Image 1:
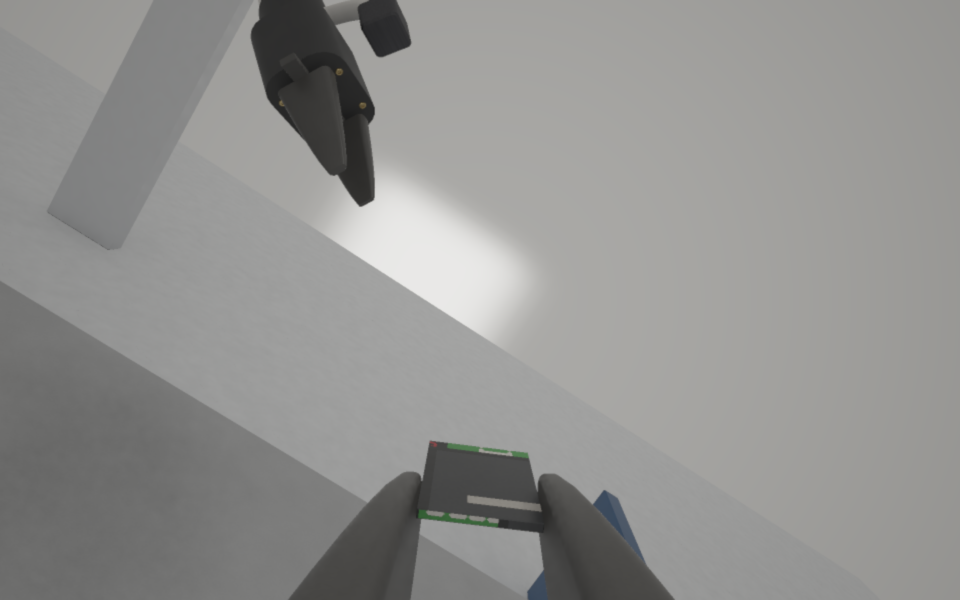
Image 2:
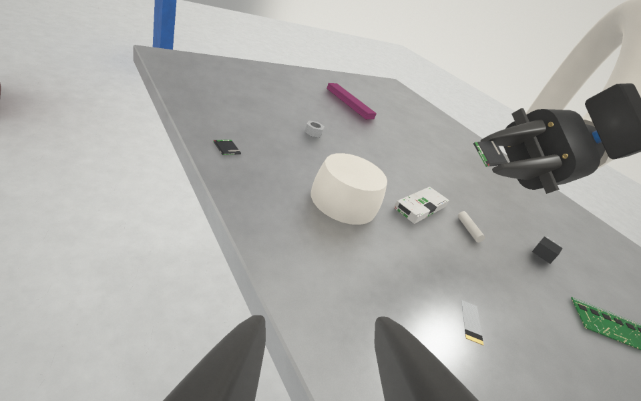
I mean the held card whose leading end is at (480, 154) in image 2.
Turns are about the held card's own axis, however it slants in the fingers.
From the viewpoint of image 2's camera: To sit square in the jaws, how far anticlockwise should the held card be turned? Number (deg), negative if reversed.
-7

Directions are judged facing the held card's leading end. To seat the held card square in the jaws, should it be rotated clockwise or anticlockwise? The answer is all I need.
clockwise

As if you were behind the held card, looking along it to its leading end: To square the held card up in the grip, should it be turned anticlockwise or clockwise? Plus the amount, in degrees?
anticlockwise, 7 degrees

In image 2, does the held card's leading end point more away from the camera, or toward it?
toward
